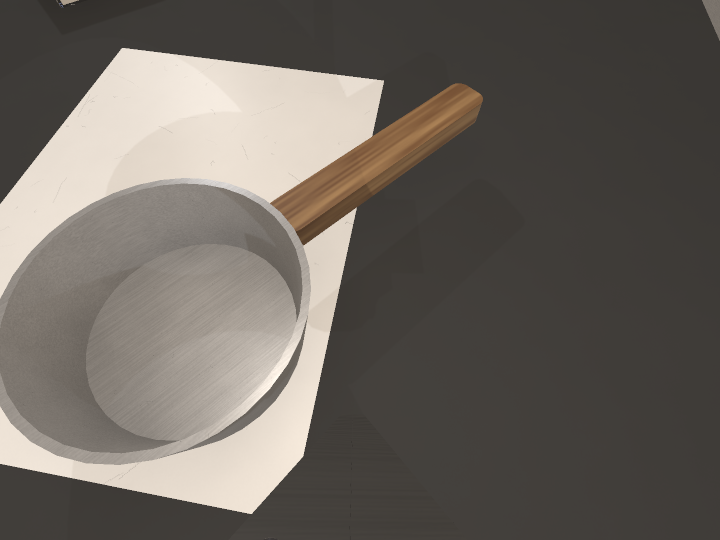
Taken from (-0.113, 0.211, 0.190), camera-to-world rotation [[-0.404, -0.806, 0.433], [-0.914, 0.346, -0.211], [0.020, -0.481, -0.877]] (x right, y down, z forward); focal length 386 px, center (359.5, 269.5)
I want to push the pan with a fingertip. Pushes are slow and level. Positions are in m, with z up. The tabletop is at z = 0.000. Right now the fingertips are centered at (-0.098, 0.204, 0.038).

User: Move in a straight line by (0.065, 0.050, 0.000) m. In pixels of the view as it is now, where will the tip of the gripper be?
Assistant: (178, 327)

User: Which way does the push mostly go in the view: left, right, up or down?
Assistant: left

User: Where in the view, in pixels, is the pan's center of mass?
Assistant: (207, 303)

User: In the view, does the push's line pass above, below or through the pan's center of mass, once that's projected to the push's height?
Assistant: Below it

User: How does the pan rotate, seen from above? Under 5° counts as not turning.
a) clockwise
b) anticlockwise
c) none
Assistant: a
